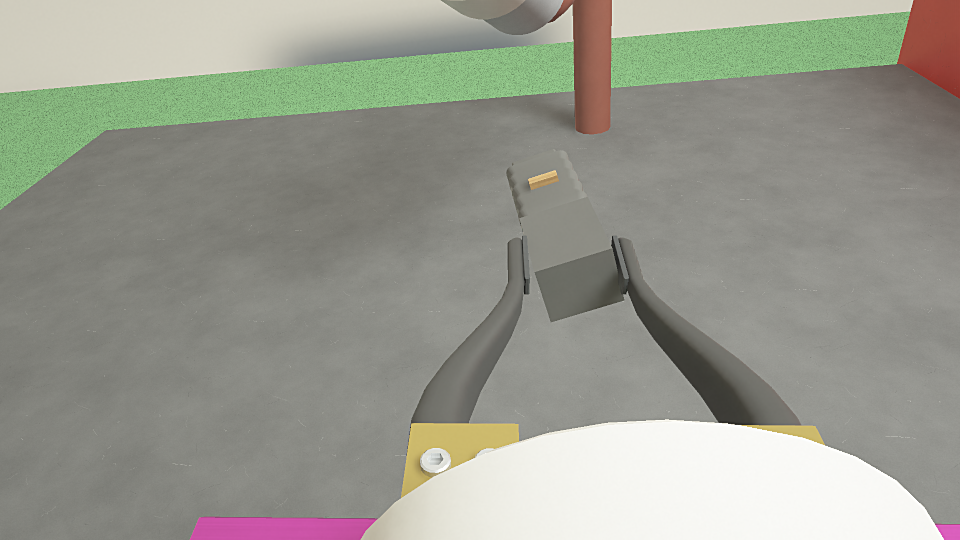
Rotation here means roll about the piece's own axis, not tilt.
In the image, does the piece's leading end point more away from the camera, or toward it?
away
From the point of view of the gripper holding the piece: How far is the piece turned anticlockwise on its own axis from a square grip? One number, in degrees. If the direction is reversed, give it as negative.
16.6
